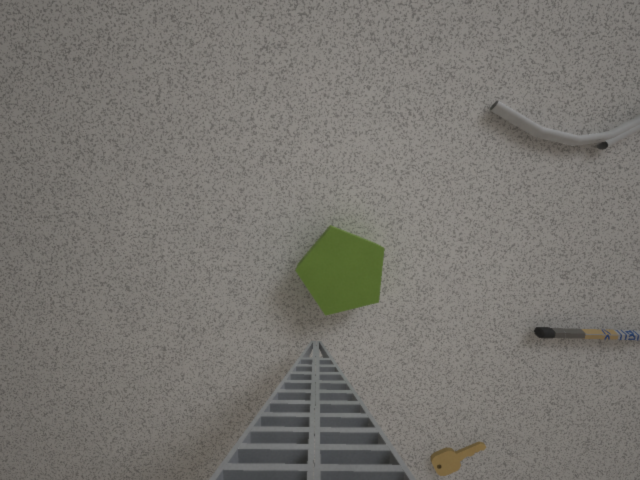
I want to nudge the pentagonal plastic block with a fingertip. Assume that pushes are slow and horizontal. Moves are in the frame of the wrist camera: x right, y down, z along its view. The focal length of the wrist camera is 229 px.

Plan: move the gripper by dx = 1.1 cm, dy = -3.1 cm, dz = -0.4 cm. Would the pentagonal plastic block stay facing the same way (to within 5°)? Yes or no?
Yes

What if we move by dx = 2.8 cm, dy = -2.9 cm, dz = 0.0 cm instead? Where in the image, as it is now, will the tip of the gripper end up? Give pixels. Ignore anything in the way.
(356, 301)

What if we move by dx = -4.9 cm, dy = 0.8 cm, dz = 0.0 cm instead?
(246, 355)

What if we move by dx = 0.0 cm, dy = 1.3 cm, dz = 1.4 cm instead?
(316, 352)
